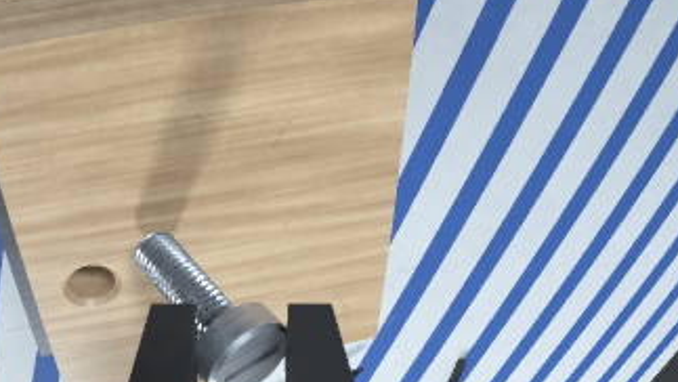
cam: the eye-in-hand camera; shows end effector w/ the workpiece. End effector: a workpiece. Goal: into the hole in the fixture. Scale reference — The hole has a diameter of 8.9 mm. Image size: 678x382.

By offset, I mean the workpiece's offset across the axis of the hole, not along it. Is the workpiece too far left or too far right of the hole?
right
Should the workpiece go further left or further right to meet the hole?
left
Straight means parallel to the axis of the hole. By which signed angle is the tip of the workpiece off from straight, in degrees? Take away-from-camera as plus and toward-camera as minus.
-2°
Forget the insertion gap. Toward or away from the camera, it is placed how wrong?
Too much toward the camera
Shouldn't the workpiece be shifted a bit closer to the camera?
No
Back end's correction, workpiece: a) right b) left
b
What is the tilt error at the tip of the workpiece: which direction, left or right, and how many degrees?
Left, 22°
